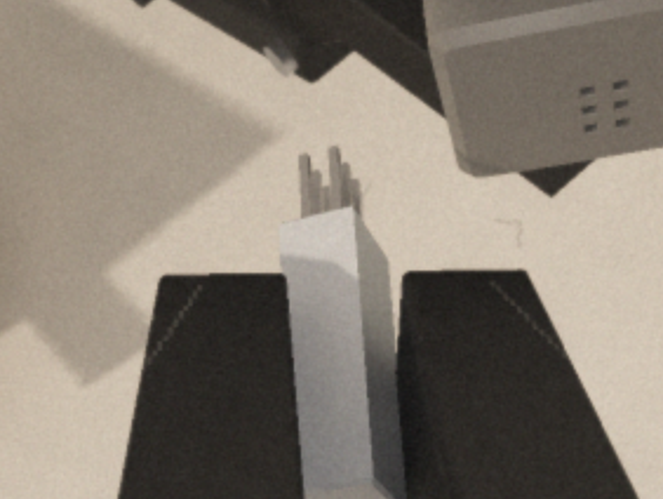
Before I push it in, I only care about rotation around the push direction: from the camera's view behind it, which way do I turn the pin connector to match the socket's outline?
Clockwise

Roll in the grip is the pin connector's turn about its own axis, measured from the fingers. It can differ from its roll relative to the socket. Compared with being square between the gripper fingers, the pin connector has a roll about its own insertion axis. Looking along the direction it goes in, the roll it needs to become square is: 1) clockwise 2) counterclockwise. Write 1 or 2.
1

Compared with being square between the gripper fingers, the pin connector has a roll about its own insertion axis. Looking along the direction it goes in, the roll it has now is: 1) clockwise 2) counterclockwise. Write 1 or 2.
2

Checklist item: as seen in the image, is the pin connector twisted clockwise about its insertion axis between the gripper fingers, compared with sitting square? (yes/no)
No

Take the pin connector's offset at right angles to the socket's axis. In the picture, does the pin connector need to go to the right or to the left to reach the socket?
It needs to go to the right.
